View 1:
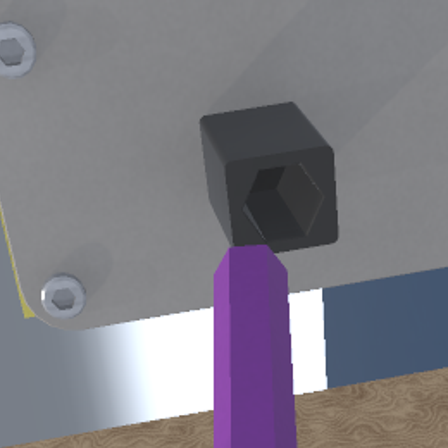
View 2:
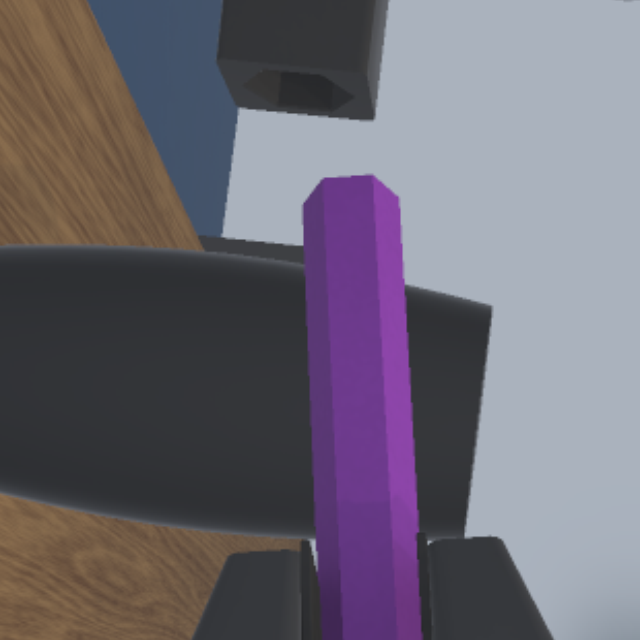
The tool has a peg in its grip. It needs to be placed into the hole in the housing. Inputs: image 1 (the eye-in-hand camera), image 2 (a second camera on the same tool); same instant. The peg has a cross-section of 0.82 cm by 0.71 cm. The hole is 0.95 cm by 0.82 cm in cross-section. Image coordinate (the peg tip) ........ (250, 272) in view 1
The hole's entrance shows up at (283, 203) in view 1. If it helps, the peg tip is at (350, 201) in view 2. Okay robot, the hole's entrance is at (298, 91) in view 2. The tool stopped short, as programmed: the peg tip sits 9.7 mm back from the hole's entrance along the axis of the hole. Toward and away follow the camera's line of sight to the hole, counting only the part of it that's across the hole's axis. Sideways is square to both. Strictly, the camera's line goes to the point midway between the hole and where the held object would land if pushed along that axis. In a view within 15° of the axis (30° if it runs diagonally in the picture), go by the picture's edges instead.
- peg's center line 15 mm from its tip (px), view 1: (252, 366)
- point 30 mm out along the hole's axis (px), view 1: (345, 302)
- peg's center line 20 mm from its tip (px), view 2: (361, 423)
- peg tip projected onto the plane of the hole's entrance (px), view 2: (364, 82)
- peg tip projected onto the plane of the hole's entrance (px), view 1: (235, 242)

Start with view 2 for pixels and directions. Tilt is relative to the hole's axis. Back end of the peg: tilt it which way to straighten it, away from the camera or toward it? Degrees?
Away from the camera, 18°

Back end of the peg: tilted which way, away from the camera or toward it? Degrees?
Toward the camera, 18°

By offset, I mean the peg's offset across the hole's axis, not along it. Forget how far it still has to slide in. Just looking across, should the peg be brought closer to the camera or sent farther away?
farther away

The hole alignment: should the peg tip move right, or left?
left

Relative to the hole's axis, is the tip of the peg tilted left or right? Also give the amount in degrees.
8 degrees left

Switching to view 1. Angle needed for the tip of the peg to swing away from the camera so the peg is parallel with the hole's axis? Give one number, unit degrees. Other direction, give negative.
12

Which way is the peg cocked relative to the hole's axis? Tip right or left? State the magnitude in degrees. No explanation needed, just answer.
16 degrees right
